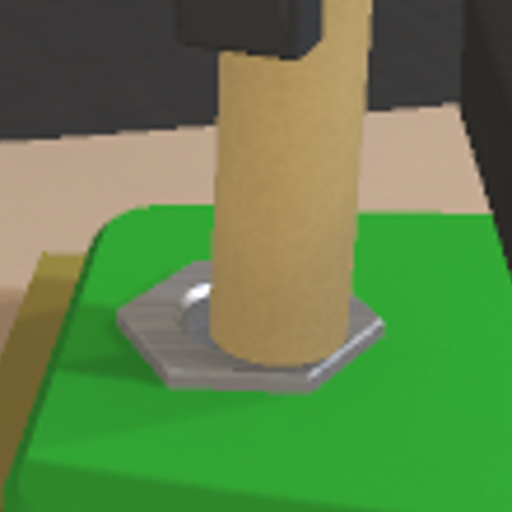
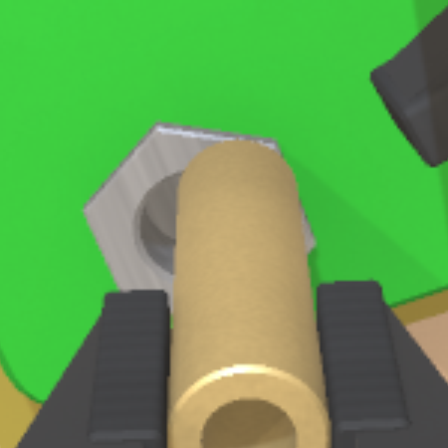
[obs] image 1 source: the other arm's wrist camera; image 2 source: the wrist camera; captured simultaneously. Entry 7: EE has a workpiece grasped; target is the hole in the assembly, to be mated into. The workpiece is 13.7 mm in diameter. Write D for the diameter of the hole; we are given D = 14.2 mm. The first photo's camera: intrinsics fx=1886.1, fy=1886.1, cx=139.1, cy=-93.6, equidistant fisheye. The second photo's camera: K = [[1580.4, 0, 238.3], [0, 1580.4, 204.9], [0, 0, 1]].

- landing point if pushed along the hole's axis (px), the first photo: [277, 343]
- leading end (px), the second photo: [237, 195]
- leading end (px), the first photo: [278, 329]
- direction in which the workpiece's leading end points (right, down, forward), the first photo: [-0.02, 0.95, 0.31]
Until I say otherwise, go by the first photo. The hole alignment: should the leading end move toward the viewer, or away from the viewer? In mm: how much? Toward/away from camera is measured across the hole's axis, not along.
6.1 mm away
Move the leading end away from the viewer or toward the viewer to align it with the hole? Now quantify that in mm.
6.1 mm away
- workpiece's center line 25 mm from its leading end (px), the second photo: [242, 291]
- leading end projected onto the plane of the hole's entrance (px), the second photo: [237, 189]
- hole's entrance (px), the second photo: [200, 230]
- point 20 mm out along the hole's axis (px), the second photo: [199, 314]
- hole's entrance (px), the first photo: [249, 313]
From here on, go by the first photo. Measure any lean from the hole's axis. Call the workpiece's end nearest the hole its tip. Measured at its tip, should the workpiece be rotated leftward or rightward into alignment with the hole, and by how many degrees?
Rightward, 2°
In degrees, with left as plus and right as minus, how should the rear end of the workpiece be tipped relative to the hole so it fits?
+2°
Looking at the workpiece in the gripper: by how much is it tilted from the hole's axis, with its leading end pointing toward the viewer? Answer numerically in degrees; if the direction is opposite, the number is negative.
-1
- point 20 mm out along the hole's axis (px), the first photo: [249, 135]
